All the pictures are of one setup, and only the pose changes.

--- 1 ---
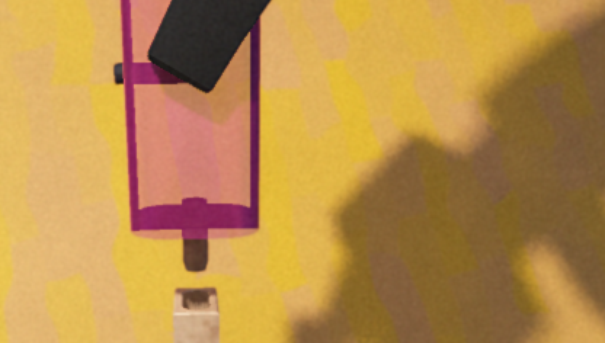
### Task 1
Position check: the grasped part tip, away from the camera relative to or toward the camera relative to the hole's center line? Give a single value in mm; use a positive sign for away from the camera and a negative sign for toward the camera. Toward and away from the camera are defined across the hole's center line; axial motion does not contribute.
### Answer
0.0
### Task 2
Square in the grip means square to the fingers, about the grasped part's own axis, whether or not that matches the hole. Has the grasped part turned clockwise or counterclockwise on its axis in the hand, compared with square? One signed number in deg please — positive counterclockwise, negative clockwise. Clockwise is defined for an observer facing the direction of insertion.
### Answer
0
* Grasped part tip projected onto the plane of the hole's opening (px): (196, 299)

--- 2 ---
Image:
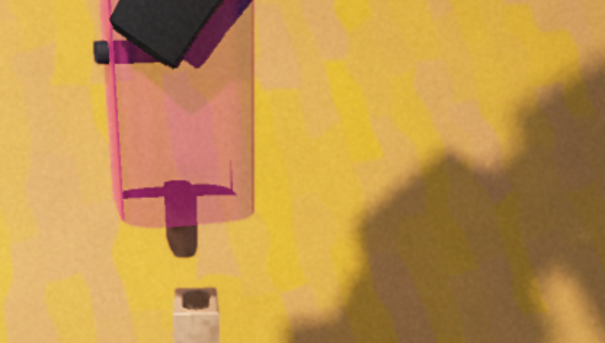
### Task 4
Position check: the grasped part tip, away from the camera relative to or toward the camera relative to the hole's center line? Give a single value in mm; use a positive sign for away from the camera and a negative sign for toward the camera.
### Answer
-2.9
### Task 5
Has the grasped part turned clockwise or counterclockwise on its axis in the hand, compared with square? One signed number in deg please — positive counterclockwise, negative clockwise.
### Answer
18
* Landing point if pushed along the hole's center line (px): (183, 305)

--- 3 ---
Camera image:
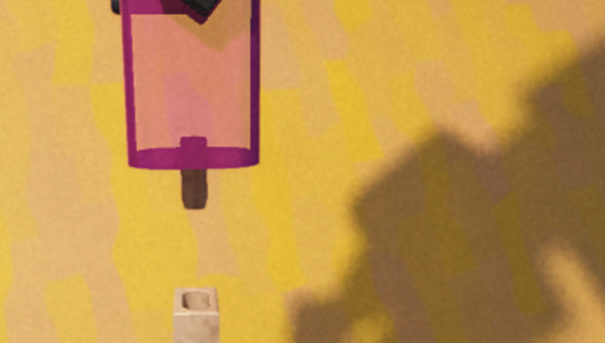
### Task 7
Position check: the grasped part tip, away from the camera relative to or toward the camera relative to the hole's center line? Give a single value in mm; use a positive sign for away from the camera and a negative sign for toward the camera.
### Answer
0.0
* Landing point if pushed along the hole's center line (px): (196, 299)

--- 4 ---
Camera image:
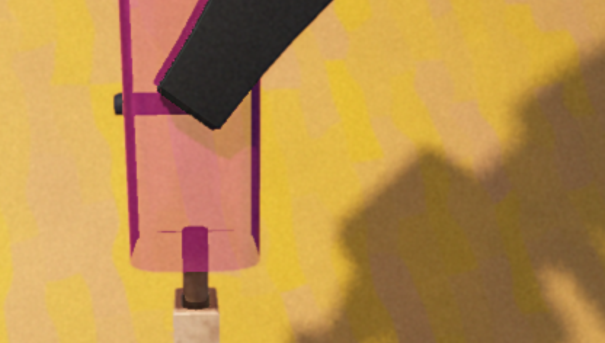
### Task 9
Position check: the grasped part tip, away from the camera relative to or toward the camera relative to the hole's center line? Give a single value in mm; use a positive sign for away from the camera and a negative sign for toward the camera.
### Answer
-2.1
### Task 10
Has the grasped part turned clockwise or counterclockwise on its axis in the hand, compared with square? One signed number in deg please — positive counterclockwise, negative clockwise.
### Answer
-4
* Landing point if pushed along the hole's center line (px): (196, 303)

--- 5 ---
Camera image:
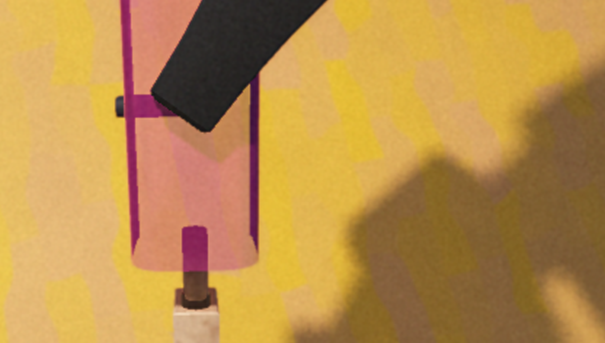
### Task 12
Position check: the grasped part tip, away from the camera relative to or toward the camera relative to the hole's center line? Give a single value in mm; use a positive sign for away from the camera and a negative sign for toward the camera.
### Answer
0.0
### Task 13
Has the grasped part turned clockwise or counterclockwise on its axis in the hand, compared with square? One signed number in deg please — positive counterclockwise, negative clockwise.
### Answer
0
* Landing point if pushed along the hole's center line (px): (196, 299)

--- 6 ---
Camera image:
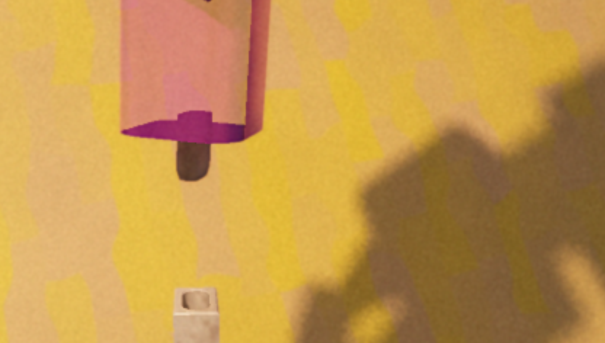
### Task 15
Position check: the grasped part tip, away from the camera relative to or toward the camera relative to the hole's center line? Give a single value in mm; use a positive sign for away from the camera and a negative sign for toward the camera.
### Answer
5.3
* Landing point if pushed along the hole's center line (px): (195, 289)

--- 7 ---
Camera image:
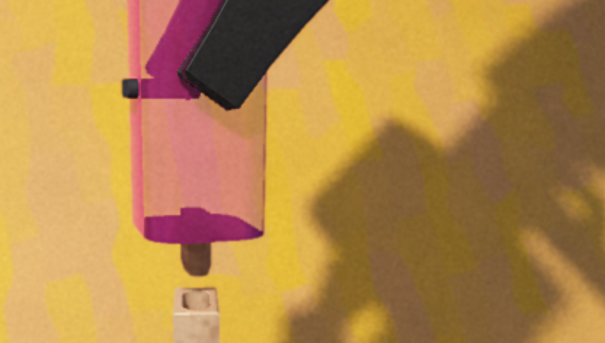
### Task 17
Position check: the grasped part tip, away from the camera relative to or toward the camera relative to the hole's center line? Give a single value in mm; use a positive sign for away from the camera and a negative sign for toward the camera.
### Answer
5.6
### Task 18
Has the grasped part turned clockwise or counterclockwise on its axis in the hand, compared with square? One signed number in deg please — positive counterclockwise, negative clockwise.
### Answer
0
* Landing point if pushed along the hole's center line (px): (195, 288)

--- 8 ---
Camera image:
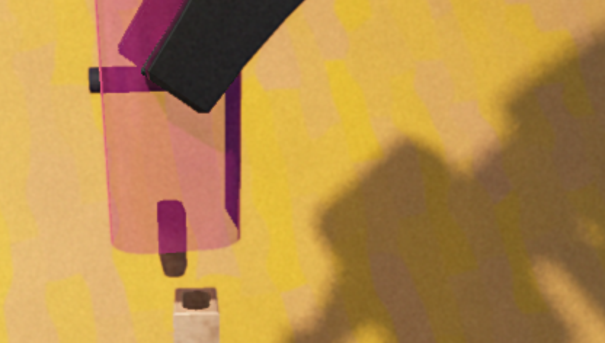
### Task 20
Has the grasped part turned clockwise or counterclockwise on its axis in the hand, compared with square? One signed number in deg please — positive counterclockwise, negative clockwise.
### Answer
-4
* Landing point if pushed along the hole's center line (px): (173, 299)
